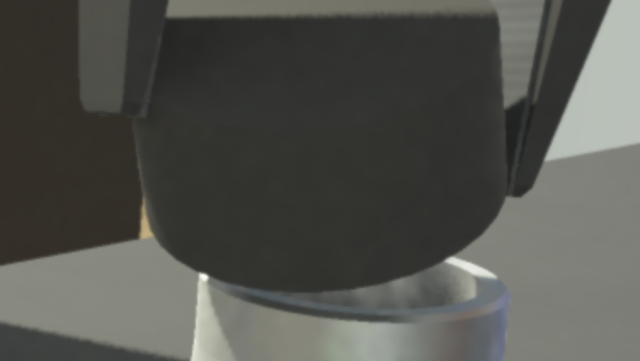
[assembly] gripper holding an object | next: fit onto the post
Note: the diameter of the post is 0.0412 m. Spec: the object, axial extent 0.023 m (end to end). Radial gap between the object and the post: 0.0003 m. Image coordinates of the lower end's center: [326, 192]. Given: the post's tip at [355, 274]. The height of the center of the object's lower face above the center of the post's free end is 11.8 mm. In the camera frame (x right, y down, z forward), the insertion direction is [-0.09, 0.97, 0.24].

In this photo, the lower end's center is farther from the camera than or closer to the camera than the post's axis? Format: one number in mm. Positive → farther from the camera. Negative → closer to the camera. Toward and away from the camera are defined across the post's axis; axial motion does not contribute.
-5
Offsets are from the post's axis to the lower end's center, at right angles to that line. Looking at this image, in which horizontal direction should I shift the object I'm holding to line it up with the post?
To the right.
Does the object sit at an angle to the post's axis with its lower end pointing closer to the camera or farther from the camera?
Farther
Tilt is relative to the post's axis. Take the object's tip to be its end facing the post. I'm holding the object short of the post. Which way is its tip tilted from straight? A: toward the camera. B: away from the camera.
B
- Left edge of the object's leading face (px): [147, 200]
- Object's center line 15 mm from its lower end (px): [316, 91]
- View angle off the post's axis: 76 degrees
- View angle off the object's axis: 59 degrees
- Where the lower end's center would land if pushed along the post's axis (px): [319, 281]
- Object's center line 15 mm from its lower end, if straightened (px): [336, 77]
